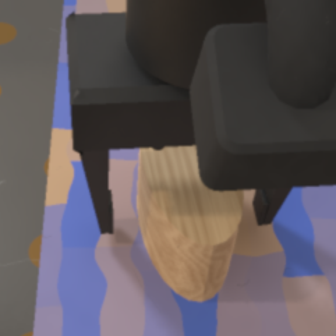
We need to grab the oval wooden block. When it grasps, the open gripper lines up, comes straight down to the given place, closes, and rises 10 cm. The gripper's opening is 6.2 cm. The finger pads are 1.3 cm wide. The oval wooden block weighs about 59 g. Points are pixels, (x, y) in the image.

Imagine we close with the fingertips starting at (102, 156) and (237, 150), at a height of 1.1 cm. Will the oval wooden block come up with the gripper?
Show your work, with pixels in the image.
Way in: clear.
The fingers overlap it by 2.7 cm from their tips.
Width at the pads: 3.0 cm
Once gripped, the pads press on it about 20° from head-on.
Weight: about 59 g
Center of mass: (185, 191), 3.0 cm horizontally from the middle of where it's gripped
The pads can hold that.
Answer: Yes
